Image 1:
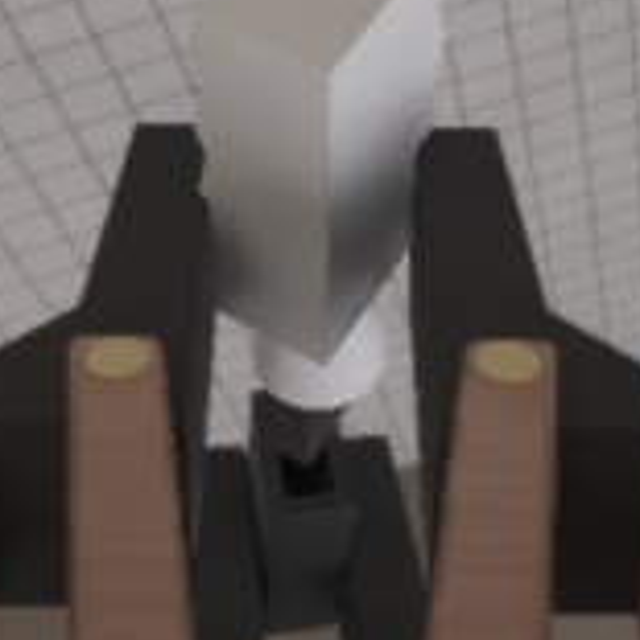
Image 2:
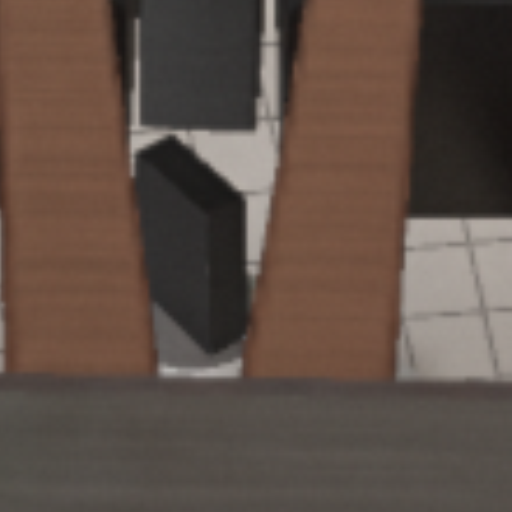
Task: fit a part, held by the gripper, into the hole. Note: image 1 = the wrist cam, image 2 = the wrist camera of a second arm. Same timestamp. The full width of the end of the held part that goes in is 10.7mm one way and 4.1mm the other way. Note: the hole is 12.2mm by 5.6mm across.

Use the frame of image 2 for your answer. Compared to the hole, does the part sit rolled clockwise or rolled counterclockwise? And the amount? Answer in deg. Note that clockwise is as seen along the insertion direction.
clockwise, 40°
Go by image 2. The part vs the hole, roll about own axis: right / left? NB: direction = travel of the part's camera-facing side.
right
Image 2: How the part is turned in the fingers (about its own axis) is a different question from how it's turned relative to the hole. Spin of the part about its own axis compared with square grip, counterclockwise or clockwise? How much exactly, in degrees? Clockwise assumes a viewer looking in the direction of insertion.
clockwise, 31°
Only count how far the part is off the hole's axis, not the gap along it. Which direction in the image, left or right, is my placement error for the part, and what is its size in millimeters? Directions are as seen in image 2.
Left, 1.1 mm
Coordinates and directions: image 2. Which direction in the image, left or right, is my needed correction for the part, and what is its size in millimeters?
Right, 1.1 mm
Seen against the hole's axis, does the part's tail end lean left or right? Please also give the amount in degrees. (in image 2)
right, 3°
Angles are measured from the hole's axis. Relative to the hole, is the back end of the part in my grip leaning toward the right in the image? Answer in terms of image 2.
Yes
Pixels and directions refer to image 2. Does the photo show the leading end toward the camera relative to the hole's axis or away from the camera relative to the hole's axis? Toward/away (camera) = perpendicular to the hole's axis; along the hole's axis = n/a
toward
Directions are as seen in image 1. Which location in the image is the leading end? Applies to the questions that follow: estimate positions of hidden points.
[317, 421]
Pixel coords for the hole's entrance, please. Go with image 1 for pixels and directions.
[301, 447]
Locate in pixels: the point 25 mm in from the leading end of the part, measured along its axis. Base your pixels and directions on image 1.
[318, 298]
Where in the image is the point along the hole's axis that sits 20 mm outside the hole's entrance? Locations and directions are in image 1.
[310, 358]
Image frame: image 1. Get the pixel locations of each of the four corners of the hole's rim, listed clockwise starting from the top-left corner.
[269, 403], [317, 397], [334, 492], [285, 498]
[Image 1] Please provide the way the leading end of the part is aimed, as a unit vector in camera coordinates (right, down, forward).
[0.00, 0.61, 0.80]
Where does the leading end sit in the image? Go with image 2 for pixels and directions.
[188, 172]
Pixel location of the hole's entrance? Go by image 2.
[204, 69]
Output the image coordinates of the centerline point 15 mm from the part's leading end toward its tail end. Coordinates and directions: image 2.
[193, 307]
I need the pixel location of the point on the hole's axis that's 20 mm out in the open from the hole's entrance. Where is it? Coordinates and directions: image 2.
[199, 256]
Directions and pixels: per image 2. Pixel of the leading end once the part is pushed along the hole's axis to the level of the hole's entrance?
[191, 82]
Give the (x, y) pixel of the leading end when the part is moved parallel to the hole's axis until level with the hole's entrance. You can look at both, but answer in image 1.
[312, 460]
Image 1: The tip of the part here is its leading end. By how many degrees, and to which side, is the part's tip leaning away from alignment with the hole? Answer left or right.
3 degrees, right
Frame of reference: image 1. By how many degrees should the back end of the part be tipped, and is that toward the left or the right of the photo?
3°, toward the right.
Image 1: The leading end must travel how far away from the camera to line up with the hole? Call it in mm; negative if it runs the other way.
1.6
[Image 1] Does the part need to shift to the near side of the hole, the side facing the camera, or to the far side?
far
